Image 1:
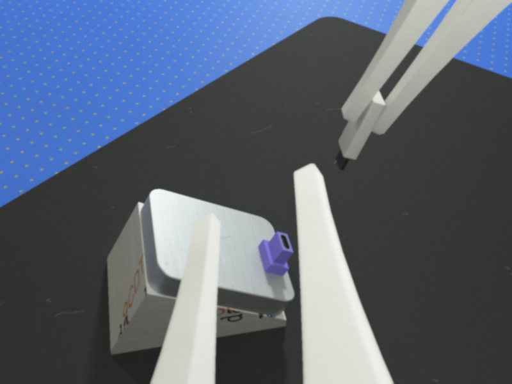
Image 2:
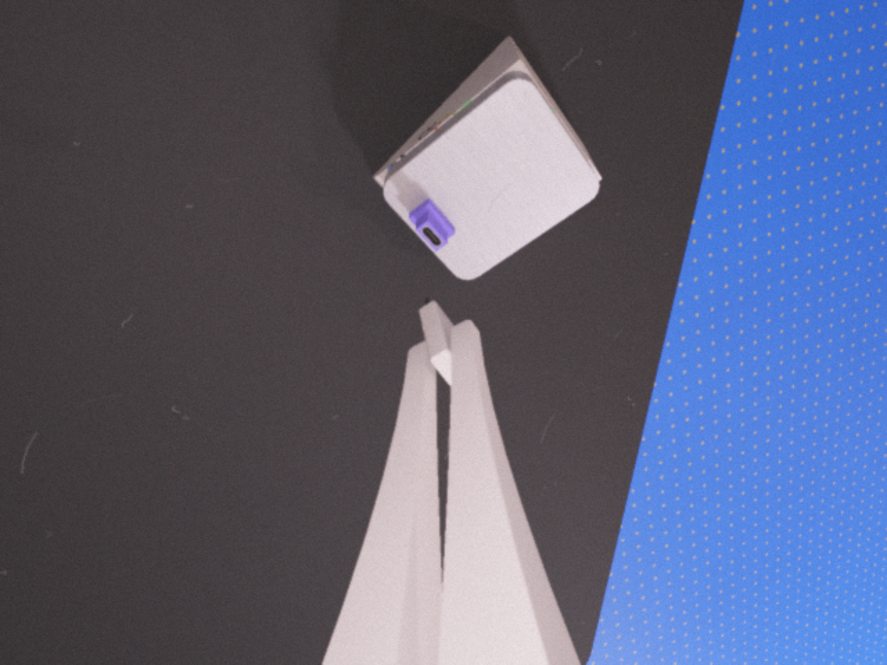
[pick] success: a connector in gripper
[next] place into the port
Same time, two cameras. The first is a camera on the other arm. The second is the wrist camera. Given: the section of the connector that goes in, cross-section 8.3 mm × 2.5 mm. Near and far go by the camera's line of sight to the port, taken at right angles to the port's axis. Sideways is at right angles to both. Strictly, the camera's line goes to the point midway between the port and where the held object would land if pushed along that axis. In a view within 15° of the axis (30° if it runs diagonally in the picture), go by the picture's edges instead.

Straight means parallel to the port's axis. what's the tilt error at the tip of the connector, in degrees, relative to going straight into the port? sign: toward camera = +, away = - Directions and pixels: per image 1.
-7°

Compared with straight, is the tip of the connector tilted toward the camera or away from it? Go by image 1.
The tip is tilted 7° away from the camera.

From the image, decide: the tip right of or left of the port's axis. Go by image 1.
left

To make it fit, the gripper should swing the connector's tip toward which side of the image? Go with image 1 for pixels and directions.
Left

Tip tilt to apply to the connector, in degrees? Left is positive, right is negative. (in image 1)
+8°

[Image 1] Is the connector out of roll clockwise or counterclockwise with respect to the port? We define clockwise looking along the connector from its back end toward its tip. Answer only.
clockwise

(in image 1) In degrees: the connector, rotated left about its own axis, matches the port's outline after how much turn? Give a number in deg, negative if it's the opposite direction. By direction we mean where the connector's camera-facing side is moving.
-7
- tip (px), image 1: [339, 164]
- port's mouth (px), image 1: [285, 241]
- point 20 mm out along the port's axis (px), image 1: [309, 210]
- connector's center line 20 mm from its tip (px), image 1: [360, 124]
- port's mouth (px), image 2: [431, 236]
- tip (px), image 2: [434, 307]
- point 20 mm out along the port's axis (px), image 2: [430, 265]
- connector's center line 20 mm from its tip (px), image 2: [443, 342]
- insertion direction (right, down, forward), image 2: [0.00, -0.60, 0.80]
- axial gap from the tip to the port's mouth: 45.2 mm
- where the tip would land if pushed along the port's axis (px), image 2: [435, 235]
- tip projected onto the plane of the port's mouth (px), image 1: [282, 240]
